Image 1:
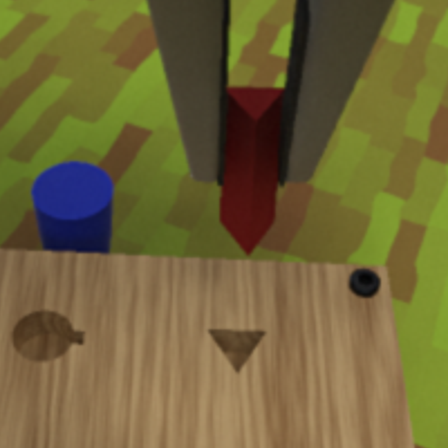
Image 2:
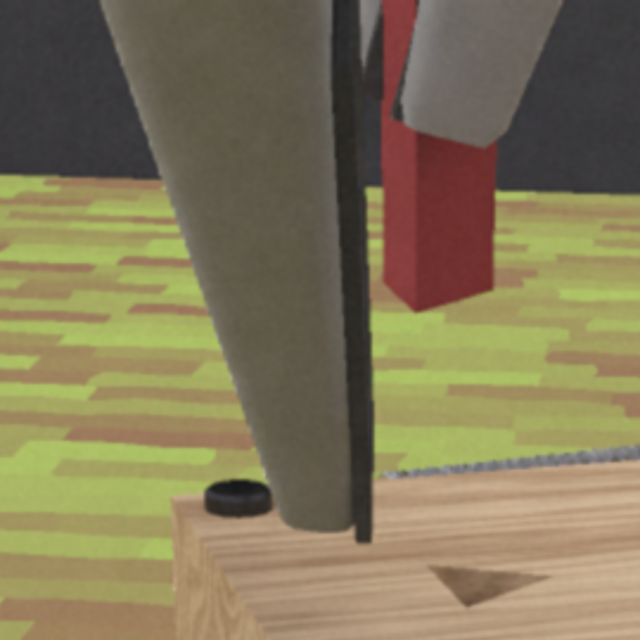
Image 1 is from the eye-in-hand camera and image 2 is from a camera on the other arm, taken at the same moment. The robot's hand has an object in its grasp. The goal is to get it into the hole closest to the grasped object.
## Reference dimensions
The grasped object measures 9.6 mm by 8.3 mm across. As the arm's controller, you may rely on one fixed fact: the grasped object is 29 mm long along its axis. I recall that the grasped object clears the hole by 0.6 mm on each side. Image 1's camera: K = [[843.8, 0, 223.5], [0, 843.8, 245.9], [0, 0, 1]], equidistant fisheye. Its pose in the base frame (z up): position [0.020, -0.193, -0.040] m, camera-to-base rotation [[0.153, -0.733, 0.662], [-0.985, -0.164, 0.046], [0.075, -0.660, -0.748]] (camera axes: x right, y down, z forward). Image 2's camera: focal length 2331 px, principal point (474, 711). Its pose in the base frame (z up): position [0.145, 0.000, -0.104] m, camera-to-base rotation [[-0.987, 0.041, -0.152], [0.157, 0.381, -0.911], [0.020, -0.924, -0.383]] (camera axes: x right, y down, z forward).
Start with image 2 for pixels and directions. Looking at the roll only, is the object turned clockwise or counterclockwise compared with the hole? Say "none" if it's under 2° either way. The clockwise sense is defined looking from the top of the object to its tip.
none
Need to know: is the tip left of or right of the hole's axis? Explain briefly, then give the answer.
Tip at (430, 295), hole at (482, 582)
Gap along the axis ≈ 25.8 mm
Pushed straight in, it lands at (426, 589)
Its miss has a component of 55.6 px left
Scale that way ≈ 11.43 px/mm
Offset = 55.6 / 11.43 = 4.9 mm
Answer: left
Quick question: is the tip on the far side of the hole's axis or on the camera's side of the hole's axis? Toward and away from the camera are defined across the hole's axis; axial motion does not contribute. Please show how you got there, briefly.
Image 2: tip at (430, 295), hole at (482, 582)
Image 1: tip at (247, 233), hole at (237, 344)
Let g be the gap along the axis, d the offset away from image 2's camera, and s the offset to the right in image 2
s ≈ -4.9 mm
In image 2 it looks 23.6 mm out along the axis: 0.94 g + 0.33 d = 23.6
In image 1 it looks -1.1 mm across the axis (right is positive): 0.98 d - 0.18 s = -1.1
Solving: g = 25.8 mm, d = -2.0 mm
Answer: camera's side
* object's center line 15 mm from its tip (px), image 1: (251, 167)
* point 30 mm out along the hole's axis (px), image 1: (253, 239)
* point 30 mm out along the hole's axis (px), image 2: (490, 241)
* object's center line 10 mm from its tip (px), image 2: (431, 175)
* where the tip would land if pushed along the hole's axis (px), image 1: (234, 322)
